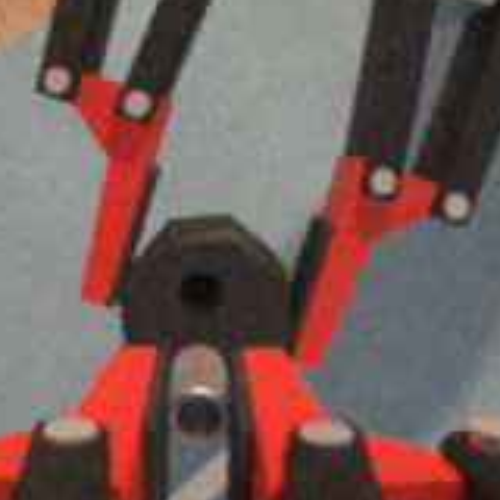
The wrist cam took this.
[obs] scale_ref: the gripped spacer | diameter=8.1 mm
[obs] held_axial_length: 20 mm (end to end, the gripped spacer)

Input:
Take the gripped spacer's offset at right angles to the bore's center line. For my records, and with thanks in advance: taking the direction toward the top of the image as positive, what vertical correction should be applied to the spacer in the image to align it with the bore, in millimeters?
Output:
+7 mm
